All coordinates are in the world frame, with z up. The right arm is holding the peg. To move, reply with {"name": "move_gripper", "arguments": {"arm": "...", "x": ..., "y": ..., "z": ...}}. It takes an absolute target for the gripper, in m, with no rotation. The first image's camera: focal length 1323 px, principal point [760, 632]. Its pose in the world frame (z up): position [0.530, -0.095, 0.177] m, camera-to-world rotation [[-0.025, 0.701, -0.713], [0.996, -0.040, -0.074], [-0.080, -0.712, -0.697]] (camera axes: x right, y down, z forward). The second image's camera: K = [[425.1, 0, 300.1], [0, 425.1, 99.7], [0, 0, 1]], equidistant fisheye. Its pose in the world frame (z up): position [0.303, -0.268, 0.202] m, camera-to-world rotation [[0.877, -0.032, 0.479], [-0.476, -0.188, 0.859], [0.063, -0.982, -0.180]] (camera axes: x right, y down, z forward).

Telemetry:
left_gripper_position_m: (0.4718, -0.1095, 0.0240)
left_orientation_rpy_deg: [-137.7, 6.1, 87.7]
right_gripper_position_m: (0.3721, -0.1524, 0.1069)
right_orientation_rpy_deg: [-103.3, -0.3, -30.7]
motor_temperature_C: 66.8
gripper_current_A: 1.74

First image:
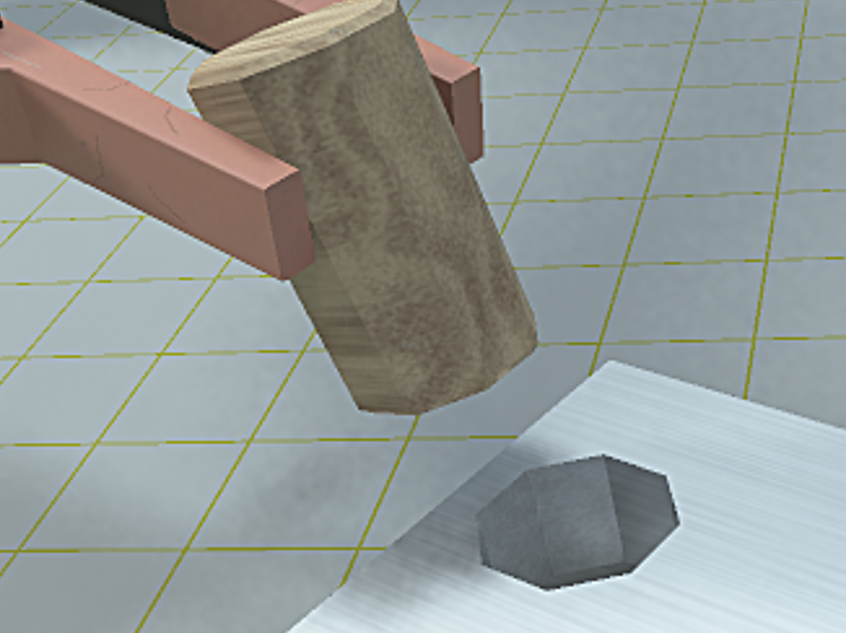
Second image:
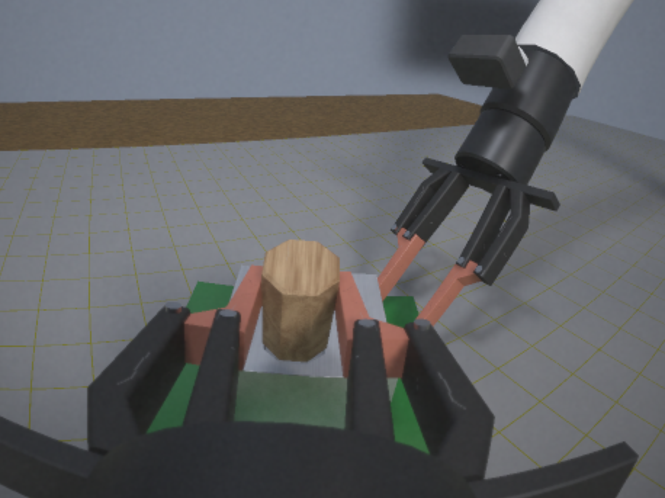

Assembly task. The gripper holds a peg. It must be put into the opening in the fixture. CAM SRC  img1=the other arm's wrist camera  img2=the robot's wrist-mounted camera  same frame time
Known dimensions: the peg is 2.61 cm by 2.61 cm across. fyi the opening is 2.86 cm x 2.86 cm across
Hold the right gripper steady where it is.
{"name": "move_gripper", "arguments": {"arm": "right", "x": 0.3721, "y": -0.1524, "z": 0.1069}}

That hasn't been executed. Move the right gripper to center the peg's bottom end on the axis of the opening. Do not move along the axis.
{"name": "move_gripper", "arguments": {"arm": "right", "x": 0.3812, "y": -0.1373, "z": 0.1069}}
